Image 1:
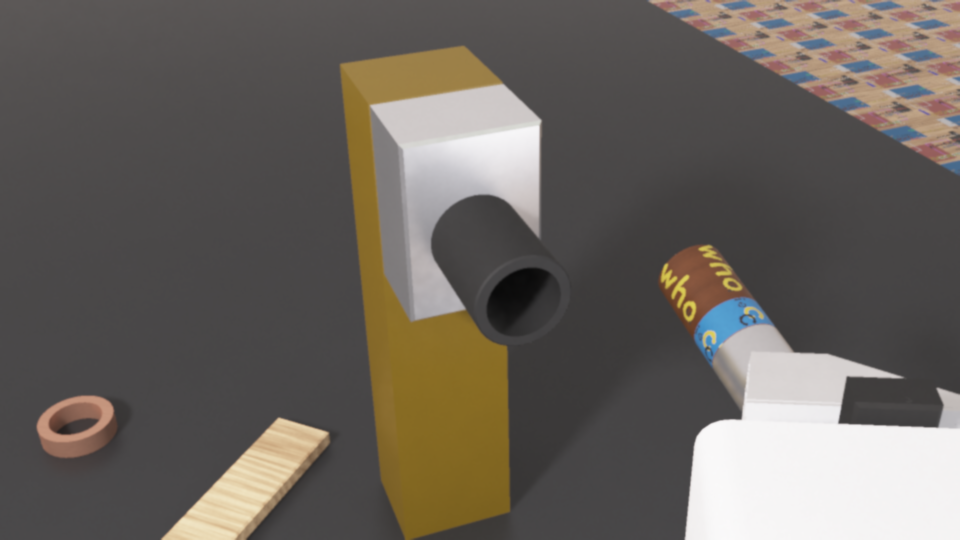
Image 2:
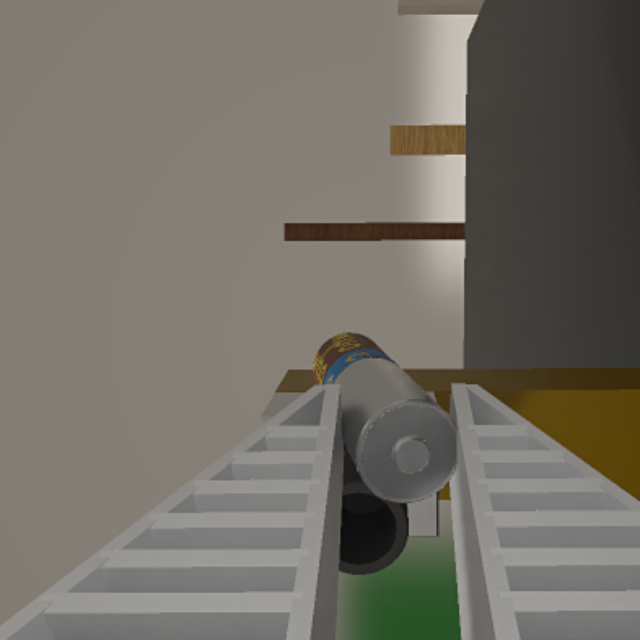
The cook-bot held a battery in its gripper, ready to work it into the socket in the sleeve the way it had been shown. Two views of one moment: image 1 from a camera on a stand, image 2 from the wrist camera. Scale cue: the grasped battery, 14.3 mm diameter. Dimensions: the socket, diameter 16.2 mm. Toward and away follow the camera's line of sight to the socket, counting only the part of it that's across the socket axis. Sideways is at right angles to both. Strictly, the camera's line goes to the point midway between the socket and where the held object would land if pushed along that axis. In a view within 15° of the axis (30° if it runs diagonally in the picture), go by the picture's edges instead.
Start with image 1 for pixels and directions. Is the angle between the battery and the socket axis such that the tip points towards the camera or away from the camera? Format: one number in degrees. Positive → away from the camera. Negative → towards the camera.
-10
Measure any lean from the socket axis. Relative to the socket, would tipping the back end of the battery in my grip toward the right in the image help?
Yes
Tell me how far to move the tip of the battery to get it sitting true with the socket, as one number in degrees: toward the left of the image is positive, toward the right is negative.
8°
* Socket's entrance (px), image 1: [524, 302]
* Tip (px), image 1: [688, 270]
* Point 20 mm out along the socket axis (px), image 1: [563, 356]
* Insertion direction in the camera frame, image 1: [-0.34, -0.48, 0.81]
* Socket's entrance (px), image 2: [358, 529]
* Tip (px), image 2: [348, 367]
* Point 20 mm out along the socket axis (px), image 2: [354, 577]
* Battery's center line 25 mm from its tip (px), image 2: [373, 401]
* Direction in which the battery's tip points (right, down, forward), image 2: [-0.21, -0.18, 0.96]
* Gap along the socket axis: 3.3 mm
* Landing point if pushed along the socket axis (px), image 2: [349, 364]
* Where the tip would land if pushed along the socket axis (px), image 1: [681, 262]
